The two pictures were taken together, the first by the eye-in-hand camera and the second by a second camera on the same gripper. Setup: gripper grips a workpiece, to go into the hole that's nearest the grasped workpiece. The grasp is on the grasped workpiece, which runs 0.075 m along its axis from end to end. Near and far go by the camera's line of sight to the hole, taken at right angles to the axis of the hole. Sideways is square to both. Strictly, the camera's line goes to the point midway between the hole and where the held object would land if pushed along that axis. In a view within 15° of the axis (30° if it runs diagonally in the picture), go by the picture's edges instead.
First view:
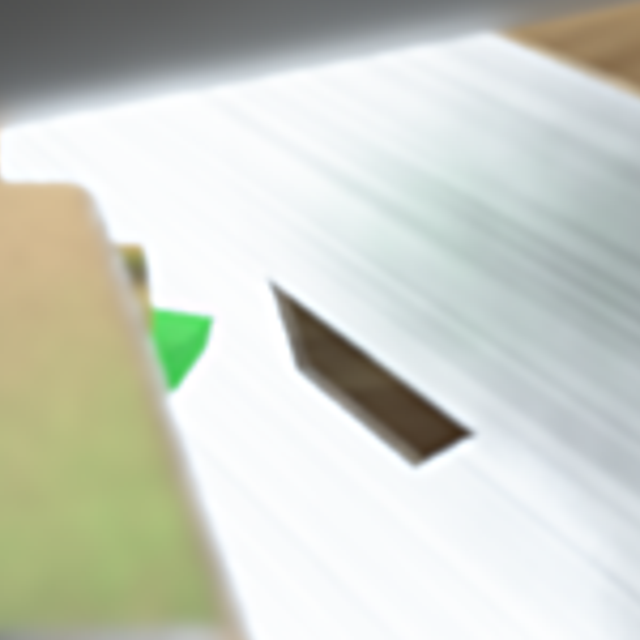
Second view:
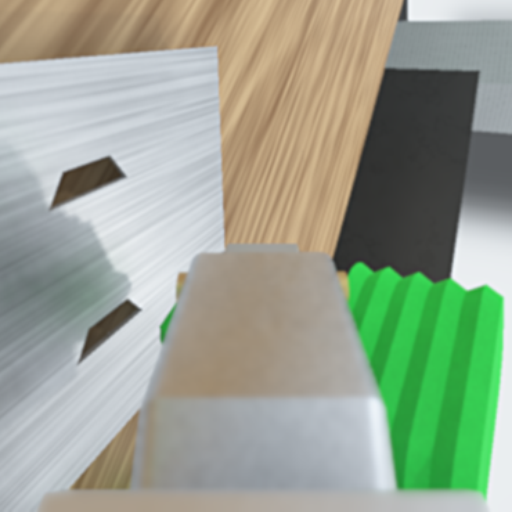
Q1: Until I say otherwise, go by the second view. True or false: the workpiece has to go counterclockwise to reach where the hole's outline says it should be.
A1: False.
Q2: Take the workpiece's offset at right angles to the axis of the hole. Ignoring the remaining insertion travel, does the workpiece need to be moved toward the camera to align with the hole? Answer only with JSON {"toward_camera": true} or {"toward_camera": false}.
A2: {"toward_camera": true}
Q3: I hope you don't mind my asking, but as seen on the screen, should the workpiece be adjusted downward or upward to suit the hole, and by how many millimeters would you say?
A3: Downward, 6.2 mm
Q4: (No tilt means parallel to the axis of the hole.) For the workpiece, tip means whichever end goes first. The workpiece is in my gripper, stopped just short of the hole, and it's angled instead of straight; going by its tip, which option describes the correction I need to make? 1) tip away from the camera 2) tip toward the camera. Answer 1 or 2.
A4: 2
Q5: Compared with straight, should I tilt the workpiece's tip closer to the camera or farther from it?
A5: Closer to the camera.
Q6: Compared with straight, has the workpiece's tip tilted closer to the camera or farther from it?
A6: Farther from the camera.
